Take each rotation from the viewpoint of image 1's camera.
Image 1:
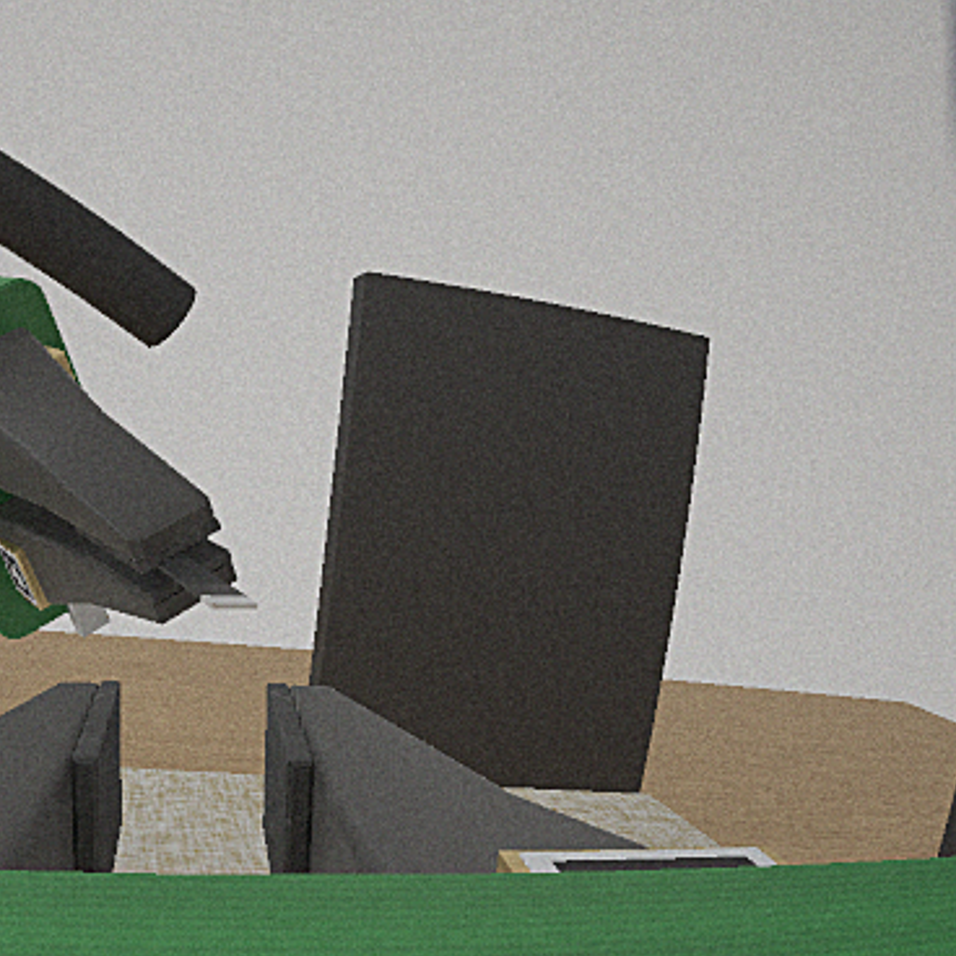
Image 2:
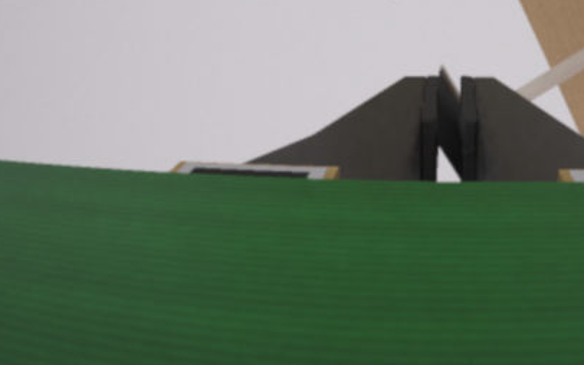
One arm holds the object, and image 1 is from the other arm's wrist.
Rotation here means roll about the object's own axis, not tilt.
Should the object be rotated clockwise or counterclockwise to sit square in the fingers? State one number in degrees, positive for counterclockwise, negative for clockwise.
31
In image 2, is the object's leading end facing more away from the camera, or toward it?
away
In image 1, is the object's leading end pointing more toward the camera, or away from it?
toward
